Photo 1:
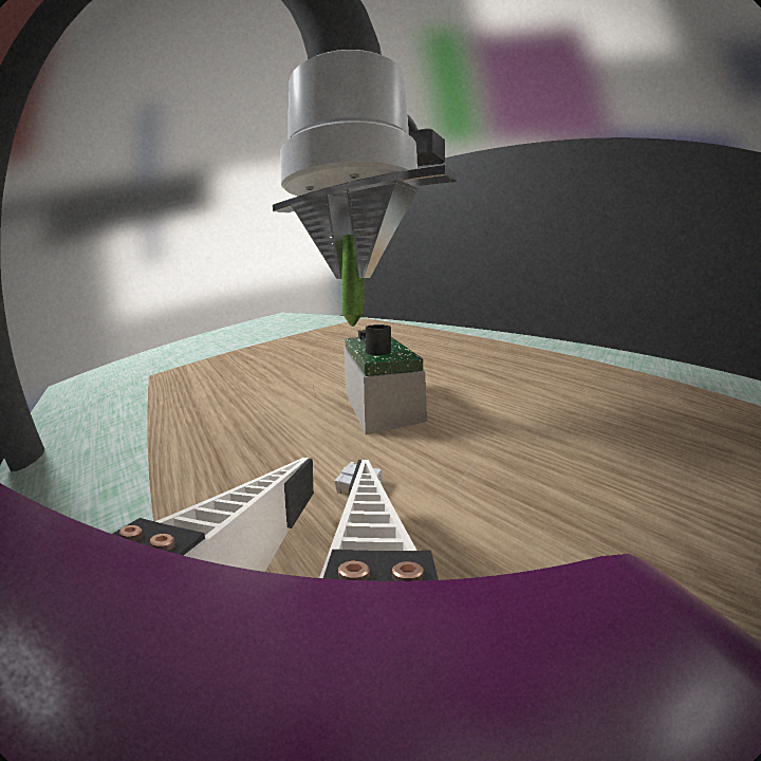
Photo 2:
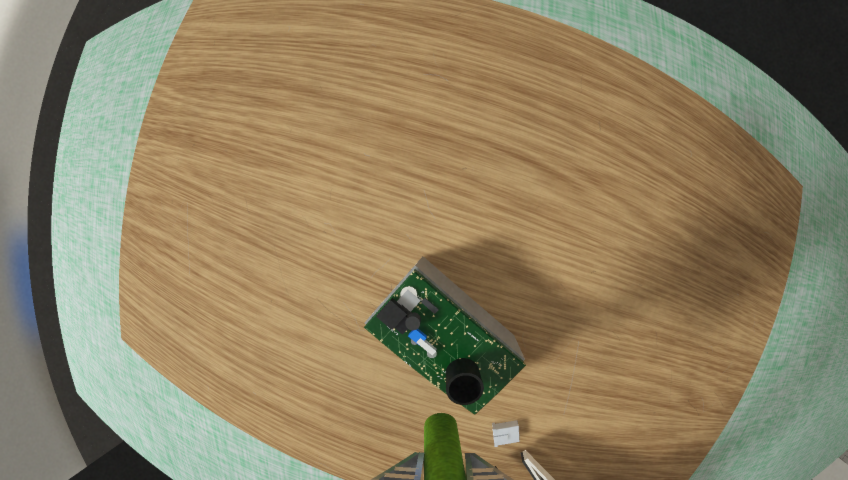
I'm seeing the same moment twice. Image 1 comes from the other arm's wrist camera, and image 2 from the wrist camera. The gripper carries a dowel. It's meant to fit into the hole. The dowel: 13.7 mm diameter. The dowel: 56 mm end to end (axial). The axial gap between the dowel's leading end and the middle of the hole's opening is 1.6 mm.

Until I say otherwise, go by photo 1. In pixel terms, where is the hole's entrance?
(378, 326)
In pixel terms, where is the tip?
(352, 325)
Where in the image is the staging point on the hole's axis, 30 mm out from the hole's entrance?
(377, 280)
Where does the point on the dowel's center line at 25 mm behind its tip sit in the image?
(353, 286)
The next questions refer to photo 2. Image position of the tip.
(439, 416)
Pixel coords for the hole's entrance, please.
(464, 389)
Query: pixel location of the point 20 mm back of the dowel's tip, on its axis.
(441, 441)
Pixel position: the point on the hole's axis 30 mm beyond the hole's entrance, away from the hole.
(471, 427)
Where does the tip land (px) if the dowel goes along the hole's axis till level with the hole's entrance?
(439, 414)
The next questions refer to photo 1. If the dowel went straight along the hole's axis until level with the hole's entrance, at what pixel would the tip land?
(352, 328)
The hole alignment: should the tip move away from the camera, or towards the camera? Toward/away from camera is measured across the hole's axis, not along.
away
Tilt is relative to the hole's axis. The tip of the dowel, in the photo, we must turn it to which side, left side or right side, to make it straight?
right
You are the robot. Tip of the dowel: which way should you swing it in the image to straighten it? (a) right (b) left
a
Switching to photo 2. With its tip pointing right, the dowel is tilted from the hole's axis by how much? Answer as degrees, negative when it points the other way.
-2.4
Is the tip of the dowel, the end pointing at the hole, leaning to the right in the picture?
No
